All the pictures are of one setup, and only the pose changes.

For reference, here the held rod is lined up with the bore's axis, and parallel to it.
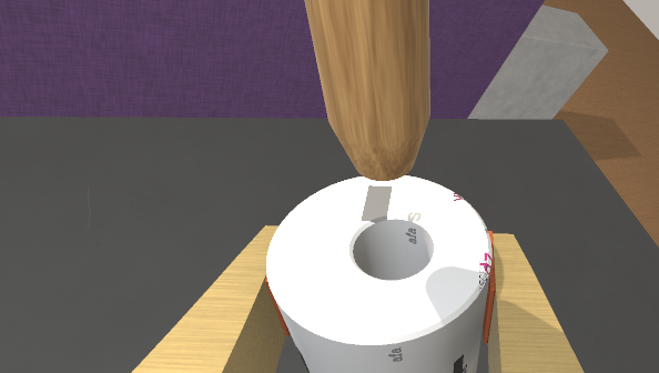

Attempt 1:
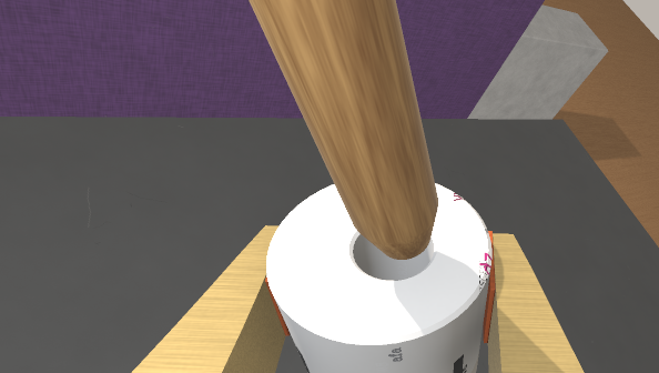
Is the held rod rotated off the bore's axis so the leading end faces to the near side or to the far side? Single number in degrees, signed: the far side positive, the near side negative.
5

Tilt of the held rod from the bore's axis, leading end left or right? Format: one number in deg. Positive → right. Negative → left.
9

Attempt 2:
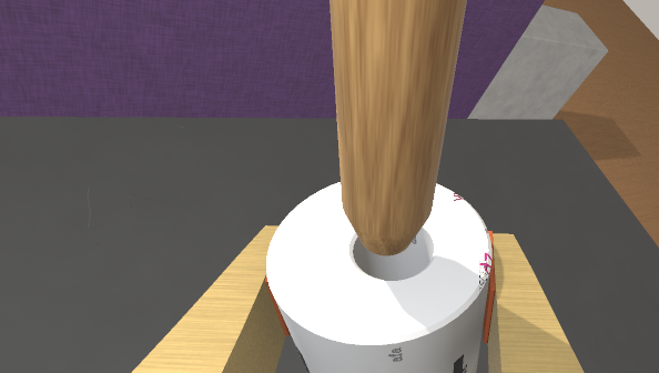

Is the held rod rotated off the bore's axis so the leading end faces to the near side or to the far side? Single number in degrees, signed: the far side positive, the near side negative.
5

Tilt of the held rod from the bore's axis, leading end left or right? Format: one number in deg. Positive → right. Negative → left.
-6

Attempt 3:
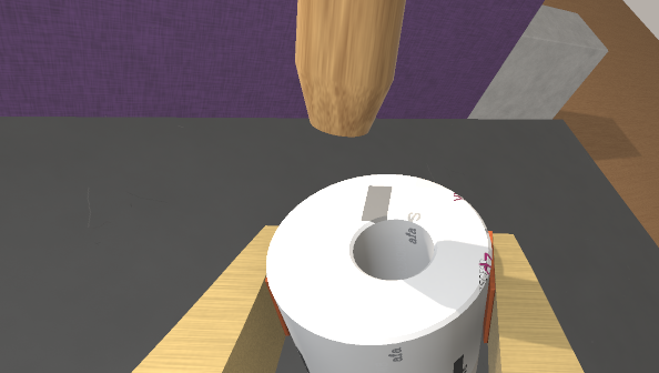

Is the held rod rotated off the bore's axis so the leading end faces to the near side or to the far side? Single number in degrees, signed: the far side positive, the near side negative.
-13

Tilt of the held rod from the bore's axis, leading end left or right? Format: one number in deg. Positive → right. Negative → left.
-15

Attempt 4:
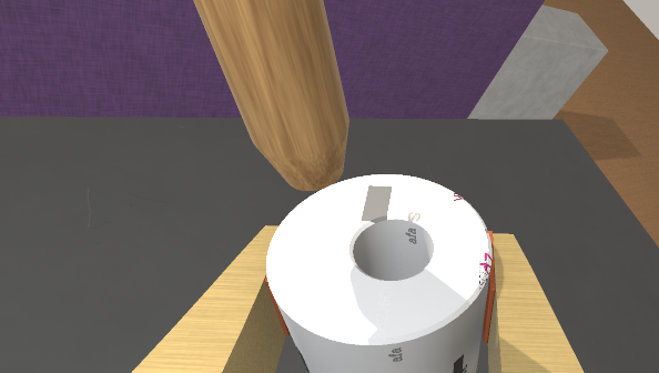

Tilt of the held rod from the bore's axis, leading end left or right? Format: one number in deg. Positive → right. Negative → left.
3

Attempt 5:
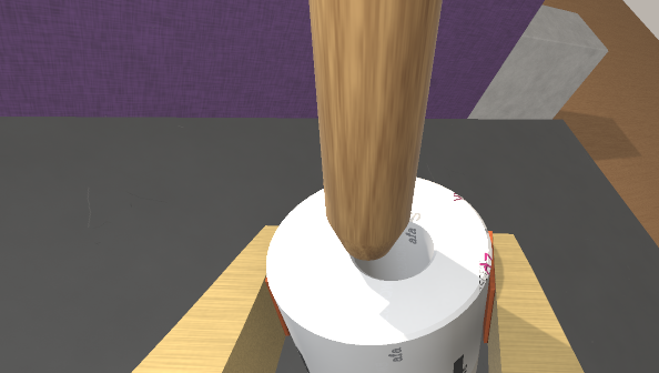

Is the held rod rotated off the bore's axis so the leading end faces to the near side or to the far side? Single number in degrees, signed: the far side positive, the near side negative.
7

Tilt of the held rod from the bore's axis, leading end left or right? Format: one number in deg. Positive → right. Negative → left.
-7

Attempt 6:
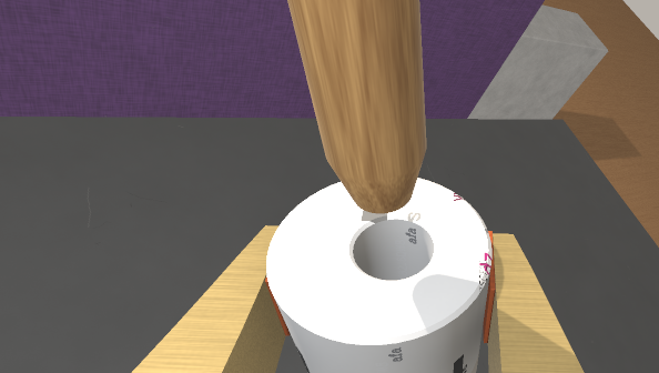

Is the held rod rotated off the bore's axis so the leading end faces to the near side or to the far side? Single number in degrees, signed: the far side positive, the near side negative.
-1

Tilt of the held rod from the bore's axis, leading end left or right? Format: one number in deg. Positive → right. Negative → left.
1

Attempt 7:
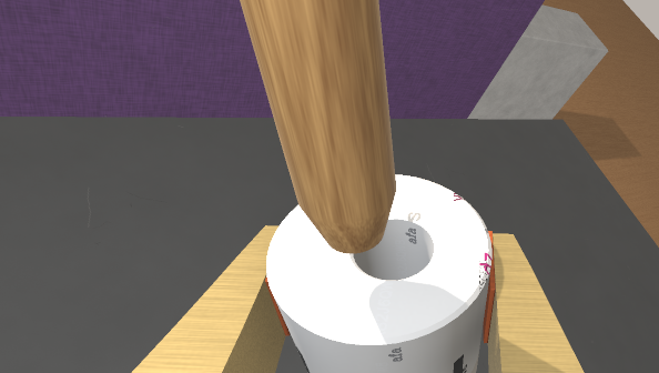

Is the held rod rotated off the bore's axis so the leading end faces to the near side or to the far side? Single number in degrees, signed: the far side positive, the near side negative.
-4

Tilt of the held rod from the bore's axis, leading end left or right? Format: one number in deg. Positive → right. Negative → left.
0
